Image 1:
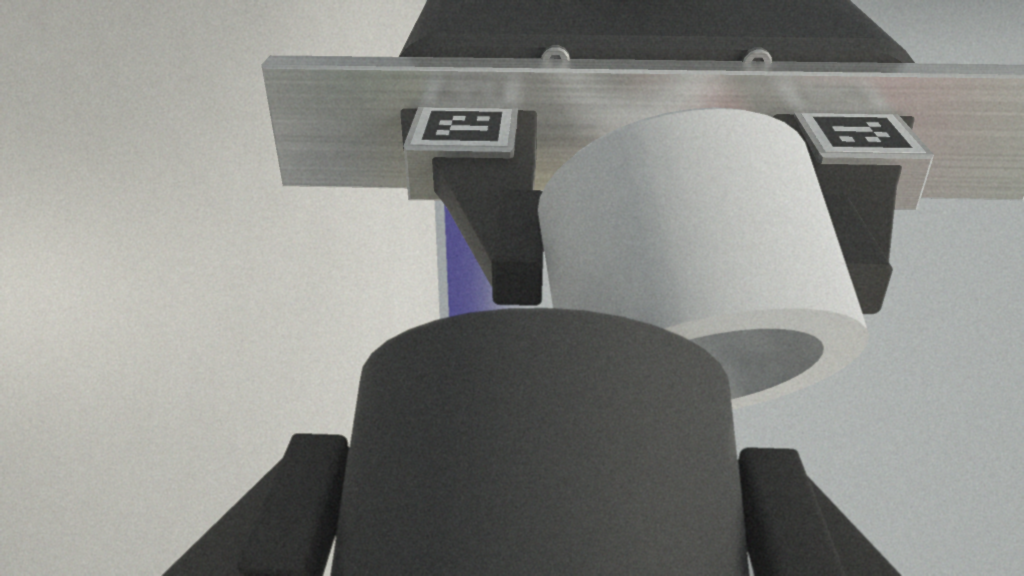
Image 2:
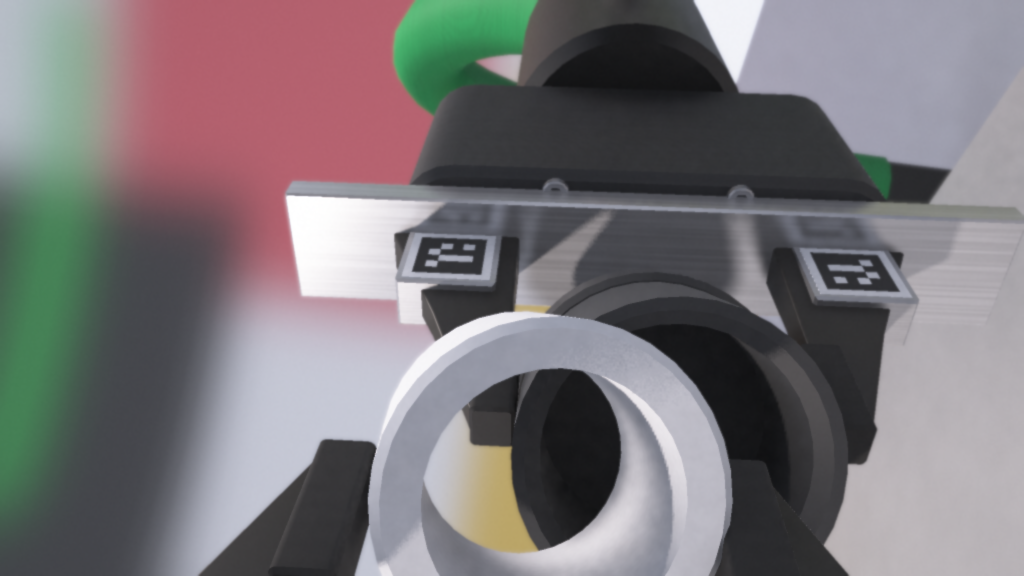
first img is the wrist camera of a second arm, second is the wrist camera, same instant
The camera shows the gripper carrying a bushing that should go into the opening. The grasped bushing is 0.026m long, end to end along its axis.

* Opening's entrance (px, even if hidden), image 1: (542, 398)

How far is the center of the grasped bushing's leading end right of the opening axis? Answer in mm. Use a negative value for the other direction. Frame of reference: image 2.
-19.0

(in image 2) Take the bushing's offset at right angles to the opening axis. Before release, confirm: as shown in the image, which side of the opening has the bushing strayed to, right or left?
Left
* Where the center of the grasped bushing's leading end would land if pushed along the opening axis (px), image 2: (523, 444)
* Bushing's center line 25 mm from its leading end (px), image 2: (554, 500)
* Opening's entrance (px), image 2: (677, 463)
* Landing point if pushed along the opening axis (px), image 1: (715, 398)

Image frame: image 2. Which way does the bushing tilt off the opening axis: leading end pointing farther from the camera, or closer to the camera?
Farther

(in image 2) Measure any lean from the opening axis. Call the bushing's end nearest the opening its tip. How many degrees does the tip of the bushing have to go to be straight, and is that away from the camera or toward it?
3°, toward the camera
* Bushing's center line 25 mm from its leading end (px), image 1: (670, 195)
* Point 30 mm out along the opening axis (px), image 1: (547, 197)
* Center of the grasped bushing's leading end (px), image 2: (522, 451)
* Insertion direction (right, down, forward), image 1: [-0.04, 0.85, -0.52]

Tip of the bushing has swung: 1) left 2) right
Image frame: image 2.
1

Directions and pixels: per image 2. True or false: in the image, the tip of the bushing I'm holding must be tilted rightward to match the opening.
True
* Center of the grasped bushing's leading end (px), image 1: (713, 372)
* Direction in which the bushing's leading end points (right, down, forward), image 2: [-0.11, 0.01, 0.99]

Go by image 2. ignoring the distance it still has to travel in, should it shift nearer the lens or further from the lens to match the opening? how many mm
further from the lens, 6.5 mm

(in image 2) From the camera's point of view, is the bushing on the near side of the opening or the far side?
The near side.
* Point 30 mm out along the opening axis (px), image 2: (728, 556)

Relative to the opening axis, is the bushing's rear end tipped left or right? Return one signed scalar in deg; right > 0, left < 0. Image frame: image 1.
-8
